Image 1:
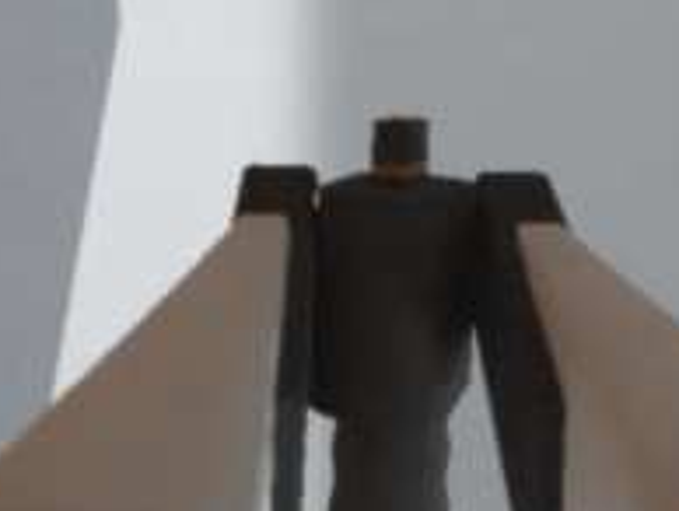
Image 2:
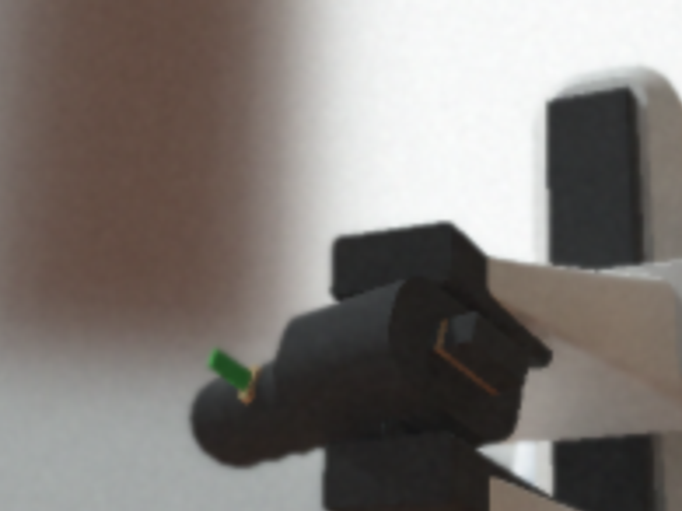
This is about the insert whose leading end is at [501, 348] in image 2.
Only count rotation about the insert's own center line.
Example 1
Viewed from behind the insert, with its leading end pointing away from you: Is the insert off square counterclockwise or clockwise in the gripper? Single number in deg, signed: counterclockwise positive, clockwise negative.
+17
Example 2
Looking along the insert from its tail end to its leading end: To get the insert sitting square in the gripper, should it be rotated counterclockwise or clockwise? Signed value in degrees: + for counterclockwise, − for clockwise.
-17
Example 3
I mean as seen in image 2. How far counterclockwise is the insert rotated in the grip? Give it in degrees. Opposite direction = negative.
-17
